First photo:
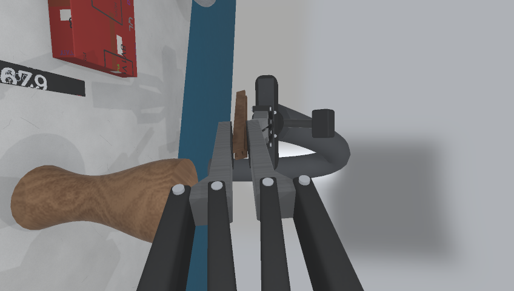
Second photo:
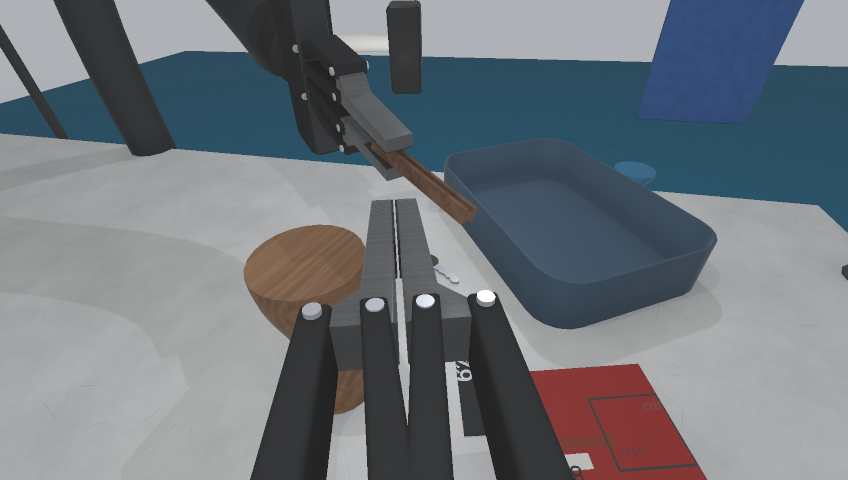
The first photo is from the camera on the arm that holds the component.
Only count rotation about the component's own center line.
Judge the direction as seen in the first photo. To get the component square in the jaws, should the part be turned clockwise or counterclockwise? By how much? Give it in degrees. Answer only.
Clockwise, 15°
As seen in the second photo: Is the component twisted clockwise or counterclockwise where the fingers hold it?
Clockwise
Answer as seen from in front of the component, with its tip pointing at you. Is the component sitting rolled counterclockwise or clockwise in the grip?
Clockwise
